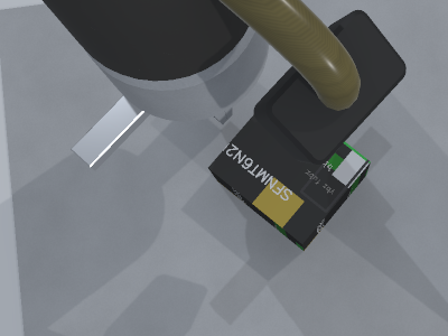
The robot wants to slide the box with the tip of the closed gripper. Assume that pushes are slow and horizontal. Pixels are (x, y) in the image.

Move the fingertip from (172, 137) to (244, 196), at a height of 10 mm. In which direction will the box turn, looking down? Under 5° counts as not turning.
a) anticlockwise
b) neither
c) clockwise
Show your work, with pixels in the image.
In the image, it goes mostly right.
The center of mass is at (290, 172).
The push's line passes below the center of mass.
Pushing right, below the center of mass, turns it counterclockwise.
Answer: a
